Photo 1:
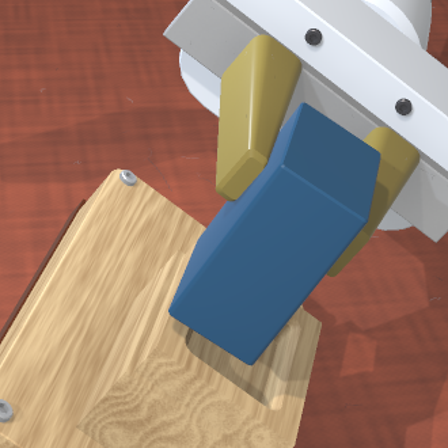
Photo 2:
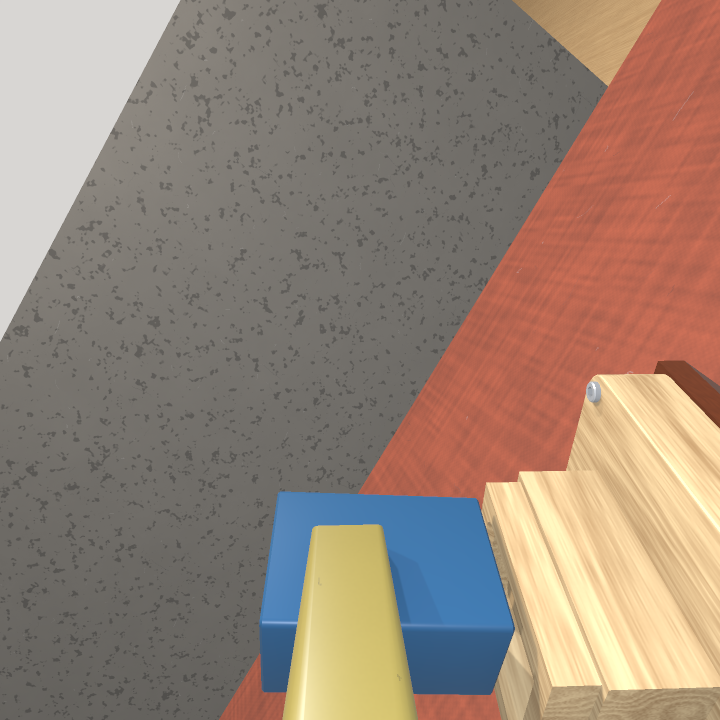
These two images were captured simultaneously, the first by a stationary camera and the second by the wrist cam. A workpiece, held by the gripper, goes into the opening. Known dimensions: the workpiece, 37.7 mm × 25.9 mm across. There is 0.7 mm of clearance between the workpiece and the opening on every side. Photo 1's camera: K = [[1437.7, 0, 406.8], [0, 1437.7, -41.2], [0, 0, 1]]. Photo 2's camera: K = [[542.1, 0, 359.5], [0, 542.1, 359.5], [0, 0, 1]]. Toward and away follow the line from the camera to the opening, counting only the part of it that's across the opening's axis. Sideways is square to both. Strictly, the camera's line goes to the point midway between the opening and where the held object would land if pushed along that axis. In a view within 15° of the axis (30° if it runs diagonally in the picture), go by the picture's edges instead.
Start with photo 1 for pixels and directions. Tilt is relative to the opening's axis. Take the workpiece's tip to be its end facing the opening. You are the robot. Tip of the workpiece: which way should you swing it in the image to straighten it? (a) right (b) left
b
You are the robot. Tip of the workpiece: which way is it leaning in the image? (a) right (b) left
a
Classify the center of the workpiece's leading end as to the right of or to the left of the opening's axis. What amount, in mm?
10.2 mm left
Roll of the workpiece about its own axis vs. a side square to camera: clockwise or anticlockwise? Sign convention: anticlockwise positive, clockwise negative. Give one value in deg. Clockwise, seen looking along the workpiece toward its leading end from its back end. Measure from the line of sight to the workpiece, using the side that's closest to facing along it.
10
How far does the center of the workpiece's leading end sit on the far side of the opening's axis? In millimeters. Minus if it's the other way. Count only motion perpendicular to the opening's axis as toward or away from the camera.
-4.2
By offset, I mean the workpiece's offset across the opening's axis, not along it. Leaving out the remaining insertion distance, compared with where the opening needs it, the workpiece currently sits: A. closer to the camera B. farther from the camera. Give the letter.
A
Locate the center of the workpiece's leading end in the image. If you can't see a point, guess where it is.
[223, 301]
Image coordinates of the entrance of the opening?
[245, 333]
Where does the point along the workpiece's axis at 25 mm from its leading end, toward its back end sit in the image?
[275, 234]
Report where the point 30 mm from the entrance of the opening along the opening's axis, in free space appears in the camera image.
[314, 259]
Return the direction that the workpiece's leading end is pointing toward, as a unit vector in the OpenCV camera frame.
[-0.57, 0.76, 0.30]
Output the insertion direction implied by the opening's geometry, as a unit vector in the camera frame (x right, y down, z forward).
[-0.63, 0.72, 0.29]
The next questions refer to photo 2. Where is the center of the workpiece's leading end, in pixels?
[484, 589]
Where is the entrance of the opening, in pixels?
[500, 622]
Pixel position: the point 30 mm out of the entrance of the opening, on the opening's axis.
[383, 625]
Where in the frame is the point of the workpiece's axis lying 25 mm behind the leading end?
[383, 587]
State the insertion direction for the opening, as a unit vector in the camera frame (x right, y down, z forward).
[1.00, -0.01, 0.03]
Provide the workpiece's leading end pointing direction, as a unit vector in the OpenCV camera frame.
[1.00, 0.05, 0.06]
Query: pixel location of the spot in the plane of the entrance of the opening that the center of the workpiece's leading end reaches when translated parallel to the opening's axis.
[504, 589]
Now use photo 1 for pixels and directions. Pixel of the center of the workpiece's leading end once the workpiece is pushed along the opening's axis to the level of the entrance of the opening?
[212, 313]
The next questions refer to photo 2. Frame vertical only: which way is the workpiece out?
Toward the top
